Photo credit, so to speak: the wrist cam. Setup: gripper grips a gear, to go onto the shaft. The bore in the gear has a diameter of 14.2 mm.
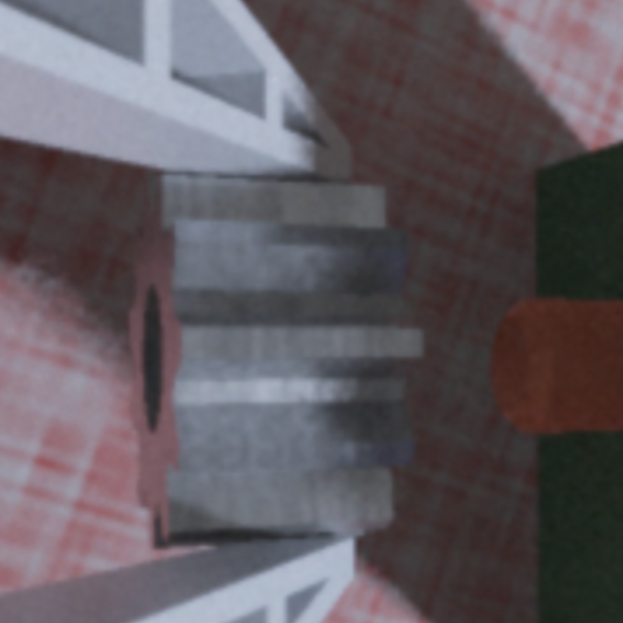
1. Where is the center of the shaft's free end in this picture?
[509, 366]

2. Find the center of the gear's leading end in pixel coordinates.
[362, 358]

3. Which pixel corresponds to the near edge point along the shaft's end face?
[529, 366]

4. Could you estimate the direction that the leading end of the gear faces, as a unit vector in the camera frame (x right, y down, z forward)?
[0.91, 0.00, 0.42]

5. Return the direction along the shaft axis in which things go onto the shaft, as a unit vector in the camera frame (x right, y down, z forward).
[0.91, 0.00, 0.42]

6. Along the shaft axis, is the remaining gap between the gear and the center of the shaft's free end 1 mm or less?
no

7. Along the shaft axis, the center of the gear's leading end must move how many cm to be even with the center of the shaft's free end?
1.09 cm

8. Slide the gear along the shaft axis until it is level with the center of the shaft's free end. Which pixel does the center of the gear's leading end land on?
[463, 357]

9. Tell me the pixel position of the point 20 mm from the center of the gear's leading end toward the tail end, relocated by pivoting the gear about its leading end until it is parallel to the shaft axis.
[157, 358]

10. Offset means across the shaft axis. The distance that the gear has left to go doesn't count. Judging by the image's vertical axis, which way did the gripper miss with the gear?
Up

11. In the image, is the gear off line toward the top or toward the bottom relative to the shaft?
Toward the top

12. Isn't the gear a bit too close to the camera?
No

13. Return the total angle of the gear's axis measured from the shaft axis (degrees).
0 degrees
